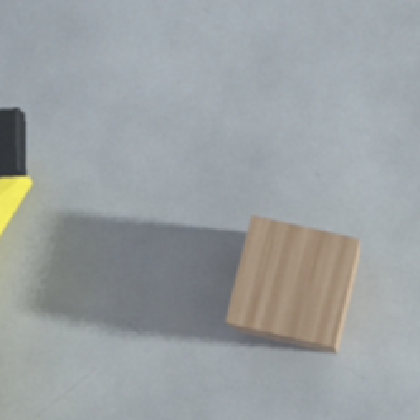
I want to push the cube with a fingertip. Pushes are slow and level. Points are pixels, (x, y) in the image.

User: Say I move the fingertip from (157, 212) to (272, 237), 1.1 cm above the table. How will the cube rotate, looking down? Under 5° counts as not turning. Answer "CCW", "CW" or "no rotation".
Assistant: CW
